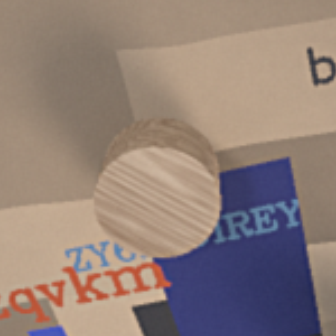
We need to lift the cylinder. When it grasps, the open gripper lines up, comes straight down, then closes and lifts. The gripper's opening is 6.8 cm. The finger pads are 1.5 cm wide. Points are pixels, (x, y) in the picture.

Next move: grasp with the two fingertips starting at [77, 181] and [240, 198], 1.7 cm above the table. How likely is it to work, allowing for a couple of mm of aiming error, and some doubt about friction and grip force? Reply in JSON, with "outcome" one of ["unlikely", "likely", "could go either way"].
{"outcome": "likely"}
